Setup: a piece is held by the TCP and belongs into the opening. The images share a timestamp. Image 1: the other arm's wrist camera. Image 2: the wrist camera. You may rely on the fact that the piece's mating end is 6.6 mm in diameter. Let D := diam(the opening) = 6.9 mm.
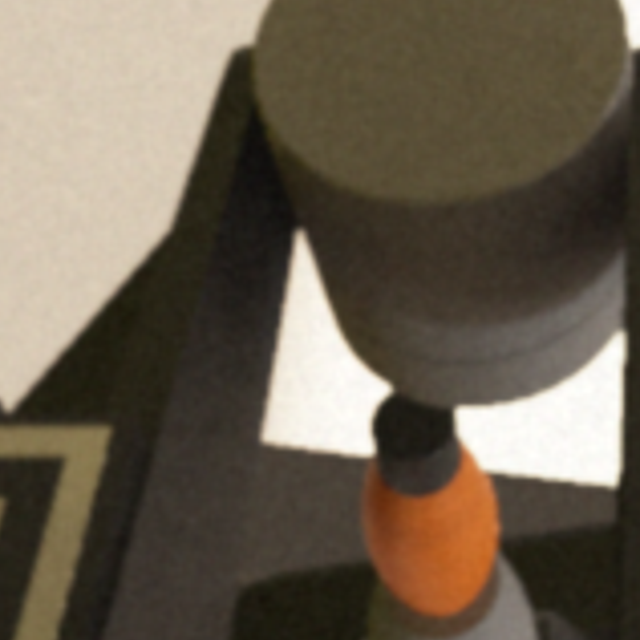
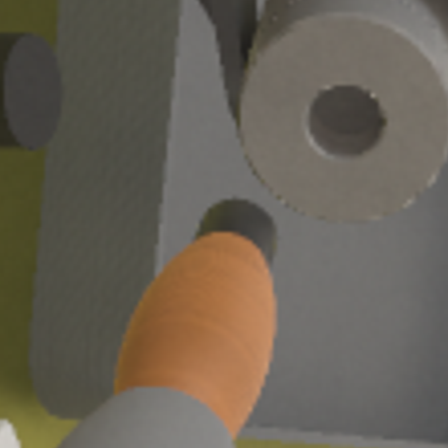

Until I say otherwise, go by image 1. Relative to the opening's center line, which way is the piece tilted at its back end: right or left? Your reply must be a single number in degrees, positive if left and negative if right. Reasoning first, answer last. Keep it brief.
Leading end at [413, 421]
30 mm back along its center line: [439, 569]
If it were straight, that would be at [456, 567]
The difference has a component of 17.0 px left
At about 11.66 px/mm, that's 17.0 / 11.66 = 1.5 mm
Its back end leans asin(1.5 / 30) = 3° that way, so its leading end points right
=> +3
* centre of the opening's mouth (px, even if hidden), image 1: [484, 268]
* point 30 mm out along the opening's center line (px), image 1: [520, 460]
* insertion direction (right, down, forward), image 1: [0.00, -0.57, -0.82]
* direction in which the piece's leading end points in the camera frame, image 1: [0.05, -0.57, -0.82]
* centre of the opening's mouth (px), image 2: [344, 123]
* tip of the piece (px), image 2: [239, 234]
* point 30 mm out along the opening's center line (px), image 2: [318, 277]
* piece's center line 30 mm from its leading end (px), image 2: [170, 427]
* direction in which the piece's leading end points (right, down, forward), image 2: [0.14, -0.64, 0.75]
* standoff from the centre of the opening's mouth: 21.9 mm
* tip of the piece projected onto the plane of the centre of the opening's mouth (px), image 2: [265, 126]
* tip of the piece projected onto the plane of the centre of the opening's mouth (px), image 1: [369, 274]
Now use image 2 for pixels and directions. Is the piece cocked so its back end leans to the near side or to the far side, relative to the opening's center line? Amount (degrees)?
far side, 1 degree
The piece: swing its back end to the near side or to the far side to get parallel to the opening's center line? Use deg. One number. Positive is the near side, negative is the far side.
+1
